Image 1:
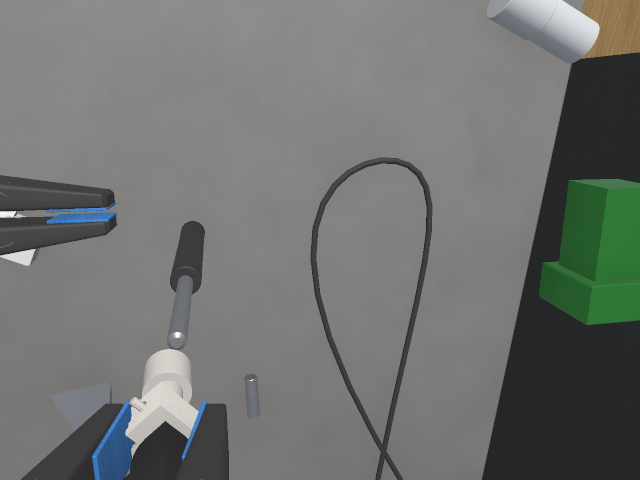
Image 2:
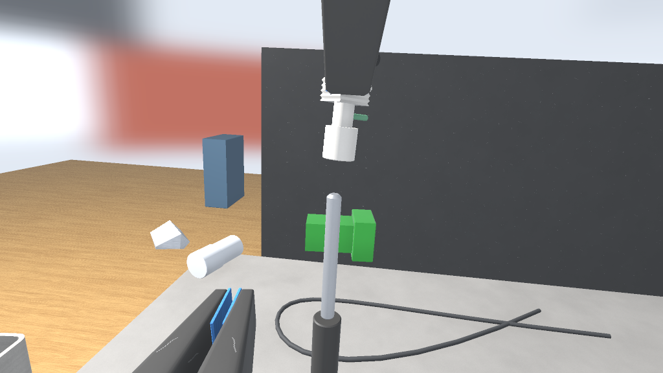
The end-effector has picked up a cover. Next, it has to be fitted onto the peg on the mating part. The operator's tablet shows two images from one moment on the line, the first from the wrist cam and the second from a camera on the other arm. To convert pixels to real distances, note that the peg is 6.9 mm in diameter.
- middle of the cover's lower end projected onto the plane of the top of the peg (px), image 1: (171, 345)

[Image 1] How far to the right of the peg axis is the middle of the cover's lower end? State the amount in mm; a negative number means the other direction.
-1

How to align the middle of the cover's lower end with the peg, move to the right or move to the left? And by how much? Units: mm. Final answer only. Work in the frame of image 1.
right, 1 mm
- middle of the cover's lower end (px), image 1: (168, 368)
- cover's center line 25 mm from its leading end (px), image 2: (344, 101)
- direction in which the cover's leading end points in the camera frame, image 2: [-0.11, 0.98, 0.19]

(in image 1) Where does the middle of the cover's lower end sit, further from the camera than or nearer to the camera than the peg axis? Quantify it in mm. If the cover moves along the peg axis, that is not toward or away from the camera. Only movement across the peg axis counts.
further, 1 mm
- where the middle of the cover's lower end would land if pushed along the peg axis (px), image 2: (336, 195)
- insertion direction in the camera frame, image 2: [-0.05, 0.97, 0.25]
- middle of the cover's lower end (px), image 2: (338, 158)

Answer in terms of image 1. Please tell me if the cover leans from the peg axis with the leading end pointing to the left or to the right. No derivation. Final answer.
left

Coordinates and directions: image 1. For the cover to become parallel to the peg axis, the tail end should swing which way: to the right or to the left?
left
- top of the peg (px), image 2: (334, 193)
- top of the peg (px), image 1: (176, 342)
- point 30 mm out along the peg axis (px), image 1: (170, 387)

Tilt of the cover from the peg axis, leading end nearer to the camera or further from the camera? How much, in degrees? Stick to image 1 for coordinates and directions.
nearer, 2.4 degrees

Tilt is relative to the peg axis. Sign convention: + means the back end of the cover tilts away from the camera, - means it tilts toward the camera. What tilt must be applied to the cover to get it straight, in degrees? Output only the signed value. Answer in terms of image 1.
-2.4
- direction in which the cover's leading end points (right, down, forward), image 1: [-0.25, -0.30, 0.92]
